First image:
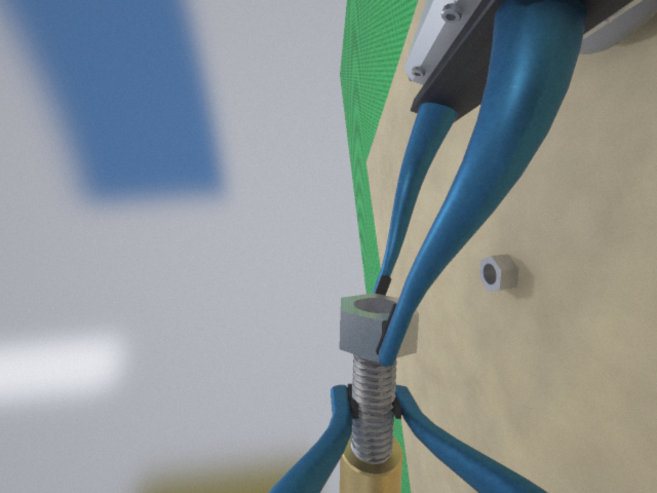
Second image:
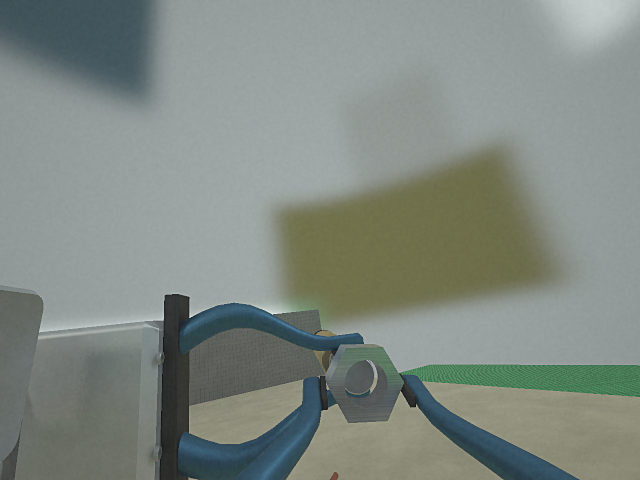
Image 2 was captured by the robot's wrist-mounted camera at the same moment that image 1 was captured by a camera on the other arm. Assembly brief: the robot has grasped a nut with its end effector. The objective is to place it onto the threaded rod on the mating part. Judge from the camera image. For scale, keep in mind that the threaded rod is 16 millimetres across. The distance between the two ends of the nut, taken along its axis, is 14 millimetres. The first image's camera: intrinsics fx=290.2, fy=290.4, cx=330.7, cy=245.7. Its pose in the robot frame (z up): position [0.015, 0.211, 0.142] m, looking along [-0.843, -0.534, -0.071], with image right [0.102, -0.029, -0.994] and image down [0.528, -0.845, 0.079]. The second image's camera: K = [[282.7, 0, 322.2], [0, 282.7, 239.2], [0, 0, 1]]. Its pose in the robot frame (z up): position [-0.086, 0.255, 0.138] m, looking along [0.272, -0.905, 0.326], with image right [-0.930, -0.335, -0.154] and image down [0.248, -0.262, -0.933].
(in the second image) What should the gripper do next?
It's lined up and straight, so push it straight on.
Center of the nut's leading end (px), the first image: (375, 341)
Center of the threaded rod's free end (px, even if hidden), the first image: (375, 347)
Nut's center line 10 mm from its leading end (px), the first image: (376, 314)
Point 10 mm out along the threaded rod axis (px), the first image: (376, 320)
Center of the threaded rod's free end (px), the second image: (357, 375)
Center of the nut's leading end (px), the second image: (358, 376)
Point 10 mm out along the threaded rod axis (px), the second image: (363, 380)
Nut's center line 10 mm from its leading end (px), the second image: (364, 381)
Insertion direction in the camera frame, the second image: [-0.10, 0.26, 0.96]
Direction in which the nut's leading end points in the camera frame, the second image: [-0.10, 0.26, 0.96]
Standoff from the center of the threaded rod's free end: 2 mm
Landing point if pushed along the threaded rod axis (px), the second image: (357, 375)
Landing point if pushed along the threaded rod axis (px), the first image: (375, 347)
